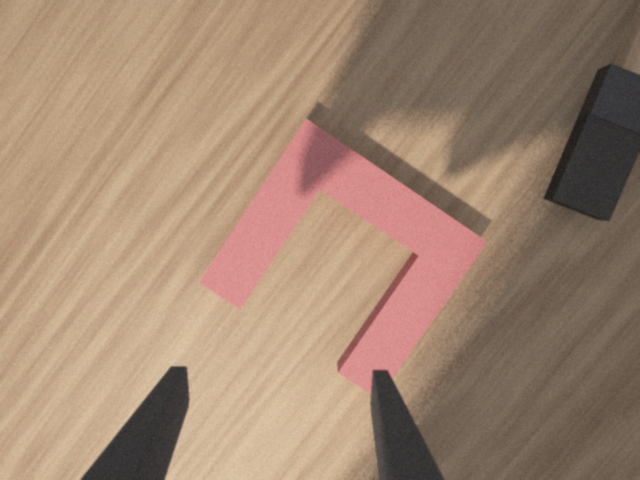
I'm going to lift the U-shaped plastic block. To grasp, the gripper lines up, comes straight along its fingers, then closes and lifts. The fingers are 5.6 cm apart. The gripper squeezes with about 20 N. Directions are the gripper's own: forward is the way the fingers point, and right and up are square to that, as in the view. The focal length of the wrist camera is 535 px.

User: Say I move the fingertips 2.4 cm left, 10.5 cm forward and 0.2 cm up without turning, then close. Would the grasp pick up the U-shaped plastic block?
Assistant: No

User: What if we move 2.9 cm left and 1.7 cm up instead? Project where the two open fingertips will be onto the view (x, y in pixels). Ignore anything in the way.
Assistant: [87, 332] and [277, 335]

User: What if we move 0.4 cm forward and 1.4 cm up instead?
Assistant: [188, 336] and [372, 340]

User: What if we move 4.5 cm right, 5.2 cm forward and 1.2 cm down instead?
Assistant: [331, 332] and [468, 335]

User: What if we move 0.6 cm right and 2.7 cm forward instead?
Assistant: [223, 337] and [381, 340]
